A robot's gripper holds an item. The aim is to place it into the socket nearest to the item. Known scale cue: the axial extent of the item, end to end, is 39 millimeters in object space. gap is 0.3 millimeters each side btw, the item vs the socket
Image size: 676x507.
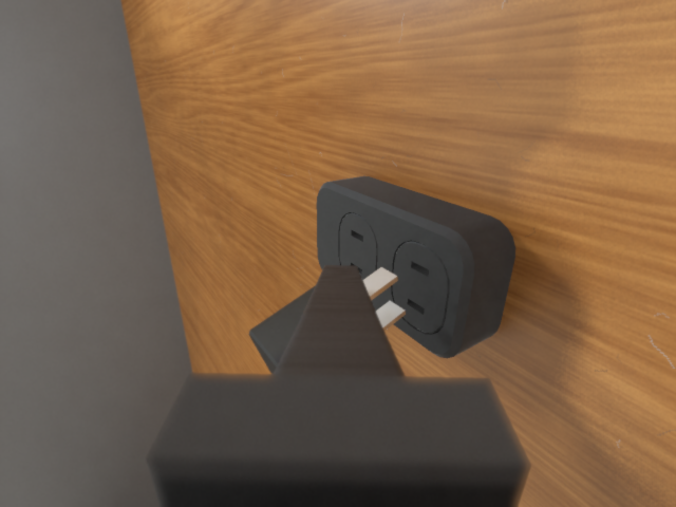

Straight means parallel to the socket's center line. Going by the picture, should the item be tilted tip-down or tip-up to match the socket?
tip-down
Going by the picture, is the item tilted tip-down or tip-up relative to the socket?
tip-up
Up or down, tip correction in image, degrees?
Down 15°
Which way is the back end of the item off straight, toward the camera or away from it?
Away from the camera, by 11°.
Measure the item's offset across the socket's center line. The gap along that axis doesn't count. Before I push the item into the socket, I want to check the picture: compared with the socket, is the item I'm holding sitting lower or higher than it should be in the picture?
higher
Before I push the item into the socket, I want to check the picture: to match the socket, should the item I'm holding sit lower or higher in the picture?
lower
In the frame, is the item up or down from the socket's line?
It's up from the line in the frame.
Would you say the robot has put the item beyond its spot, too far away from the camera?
No
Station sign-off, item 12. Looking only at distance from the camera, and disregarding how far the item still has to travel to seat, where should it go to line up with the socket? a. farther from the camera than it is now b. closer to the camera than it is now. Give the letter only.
a
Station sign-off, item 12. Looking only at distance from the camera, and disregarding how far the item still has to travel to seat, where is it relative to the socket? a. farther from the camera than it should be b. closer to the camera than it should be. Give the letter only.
b
